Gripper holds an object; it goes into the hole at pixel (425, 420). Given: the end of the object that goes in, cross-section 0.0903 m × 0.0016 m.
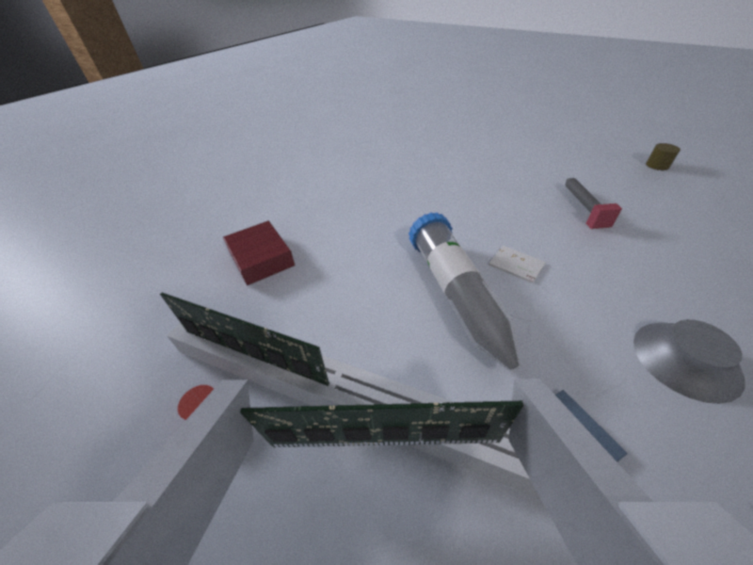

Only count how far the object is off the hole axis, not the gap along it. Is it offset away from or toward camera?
Toward

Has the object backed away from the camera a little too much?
No

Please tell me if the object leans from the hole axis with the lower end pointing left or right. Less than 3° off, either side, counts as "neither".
neither

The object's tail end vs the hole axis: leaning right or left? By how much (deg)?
Left, 1°

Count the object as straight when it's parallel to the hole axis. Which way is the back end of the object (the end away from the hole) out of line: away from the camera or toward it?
Toward it

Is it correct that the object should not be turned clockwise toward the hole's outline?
No

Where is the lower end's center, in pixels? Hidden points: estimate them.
[384, 443]

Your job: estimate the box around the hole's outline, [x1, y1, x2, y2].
[337, 386, 527, 461]

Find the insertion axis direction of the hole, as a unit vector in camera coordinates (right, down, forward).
[0.04, 0.70, 0.71]

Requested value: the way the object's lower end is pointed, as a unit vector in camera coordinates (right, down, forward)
[0.06, 0.67, 0.74]

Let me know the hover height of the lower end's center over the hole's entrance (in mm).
10.4 mm

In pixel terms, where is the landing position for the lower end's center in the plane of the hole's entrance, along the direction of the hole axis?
[384, 452]

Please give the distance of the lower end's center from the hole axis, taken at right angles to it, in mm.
22.5 mm
